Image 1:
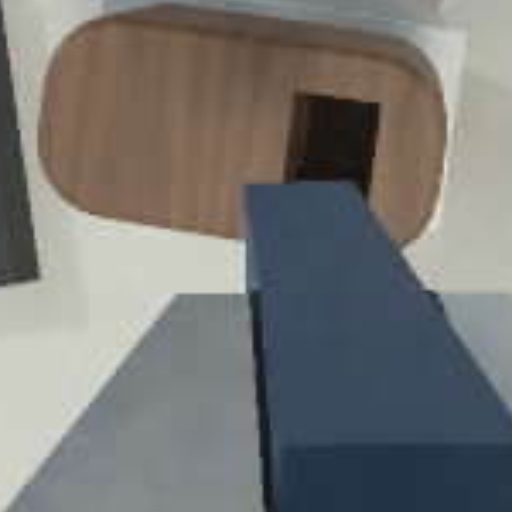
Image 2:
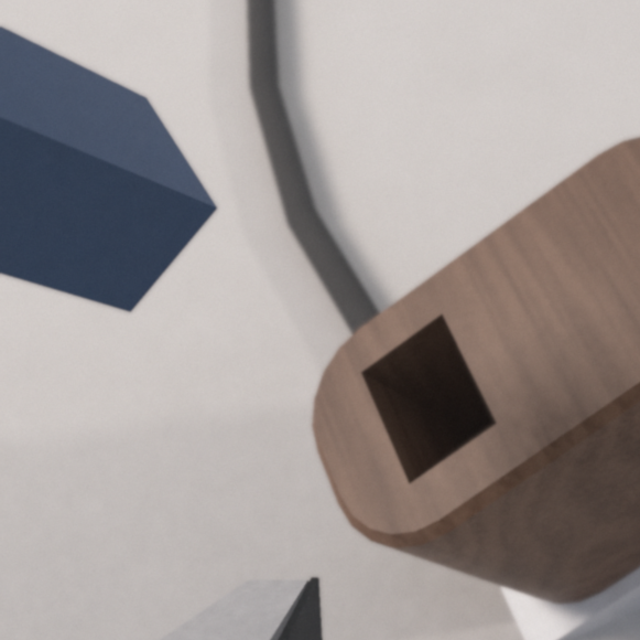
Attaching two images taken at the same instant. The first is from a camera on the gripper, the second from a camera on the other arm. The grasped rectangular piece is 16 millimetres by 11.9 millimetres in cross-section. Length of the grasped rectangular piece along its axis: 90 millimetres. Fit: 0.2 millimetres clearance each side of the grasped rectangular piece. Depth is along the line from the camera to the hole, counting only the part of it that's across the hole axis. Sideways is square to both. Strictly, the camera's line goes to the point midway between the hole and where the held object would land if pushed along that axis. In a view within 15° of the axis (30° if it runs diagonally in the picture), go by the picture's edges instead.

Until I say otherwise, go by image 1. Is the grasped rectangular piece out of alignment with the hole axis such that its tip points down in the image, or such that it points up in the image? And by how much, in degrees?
down, 1 degree
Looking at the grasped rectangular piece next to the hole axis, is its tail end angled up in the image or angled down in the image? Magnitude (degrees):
up, 1 degree
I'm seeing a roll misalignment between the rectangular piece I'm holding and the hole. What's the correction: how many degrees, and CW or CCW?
8° CW
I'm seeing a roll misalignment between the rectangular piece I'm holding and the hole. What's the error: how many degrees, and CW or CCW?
8° CCW
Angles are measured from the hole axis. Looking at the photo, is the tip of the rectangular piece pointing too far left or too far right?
It's pointing too far left.
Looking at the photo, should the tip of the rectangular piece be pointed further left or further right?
It should be pointed further right.
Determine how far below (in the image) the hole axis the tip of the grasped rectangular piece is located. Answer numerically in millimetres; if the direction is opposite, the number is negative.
+4.7
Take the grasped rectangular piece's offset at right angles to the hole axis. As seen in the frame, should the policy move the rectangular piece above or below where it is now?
Above
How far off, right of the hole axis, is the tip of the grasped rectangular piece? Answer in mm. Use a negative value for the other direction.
-0.6
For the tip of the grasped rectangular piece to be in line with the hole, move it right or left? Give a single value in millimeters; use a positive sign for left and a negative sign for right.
-0.6
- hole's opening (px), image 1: (330, 154)
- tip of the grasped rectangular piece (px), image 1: (299, 254)
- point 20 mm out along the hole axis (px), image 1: (320, 176)
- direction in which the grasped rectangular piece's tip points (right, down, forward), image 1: [0.01, 0.00, 1.00]
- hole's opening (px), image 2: (426, 396)
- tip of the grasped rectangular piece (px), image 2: (139, 201)
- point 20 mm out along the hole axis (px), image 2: (325, 339)
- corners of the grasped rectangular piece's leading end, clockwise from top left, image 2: (146, 97), (218, 208), (130, 312), (67, 196)
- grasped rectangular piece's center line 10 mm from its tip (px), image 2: (37, 161)
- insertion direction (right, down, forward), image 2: [0.42, 0.35, 0.84]
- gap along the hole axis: 44.9 mm
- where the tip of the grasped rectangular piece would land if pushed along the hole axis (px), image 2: (411, 365)
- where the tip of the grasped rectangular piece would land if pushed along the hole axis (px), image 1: (325, 187)
